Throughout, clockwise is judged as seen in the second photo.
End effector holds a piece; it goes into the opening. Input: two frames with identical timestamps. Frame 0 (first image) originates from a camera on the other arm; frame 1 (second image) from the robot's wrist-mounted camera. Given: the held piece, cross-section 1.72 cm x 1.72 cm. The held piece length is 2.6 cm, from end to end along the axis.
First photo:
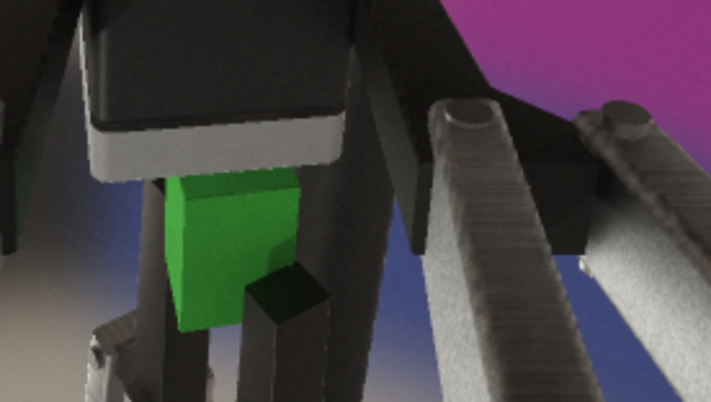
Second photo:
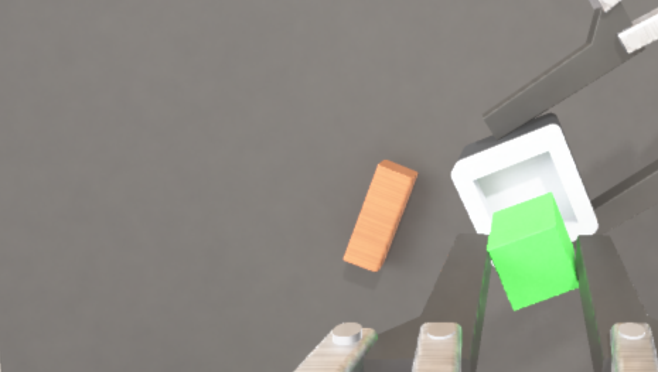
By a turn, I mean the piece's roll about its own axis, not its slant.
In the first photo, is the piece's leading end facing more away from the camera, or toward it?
toward

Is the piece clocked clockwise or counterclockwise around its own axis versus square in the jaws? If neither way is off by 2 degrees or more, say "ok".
counterclockwise
